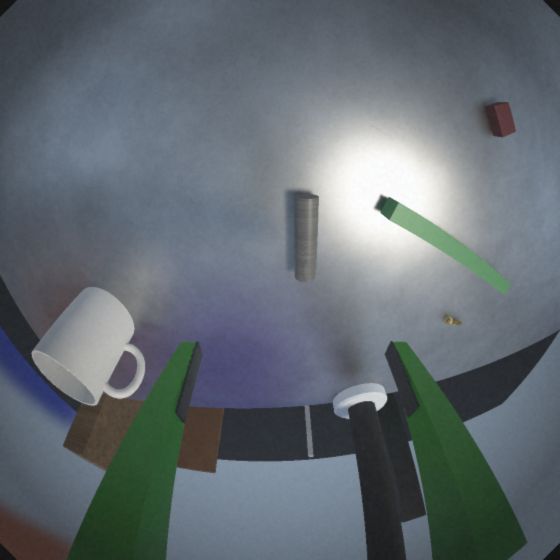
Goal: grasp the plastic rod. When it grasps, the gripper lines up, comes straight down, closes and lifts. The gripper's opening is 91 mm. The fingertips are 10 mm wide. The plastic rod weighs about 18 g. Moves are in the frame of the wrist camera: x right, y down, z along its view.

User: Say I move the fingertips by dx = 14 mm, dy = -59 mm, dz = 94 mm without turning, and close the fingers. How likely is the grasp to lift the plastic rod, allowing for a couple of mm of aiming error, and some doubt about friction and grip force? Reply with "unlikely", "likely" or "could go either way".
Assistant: likely

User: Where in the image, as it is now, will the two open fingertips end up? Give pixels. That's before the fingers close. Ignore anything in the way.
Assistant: (252, 248) and (356, 251)

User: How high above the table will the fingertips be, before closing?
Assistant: 7 mm

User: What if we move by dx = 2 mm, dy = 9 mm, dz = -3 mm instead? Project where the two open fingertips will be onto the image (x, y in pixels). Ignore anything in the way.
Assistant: (203, 368) and (390, 366)

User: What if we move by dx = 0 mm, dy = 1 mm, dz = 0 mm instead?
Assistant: (201, 350) and (386, 349)
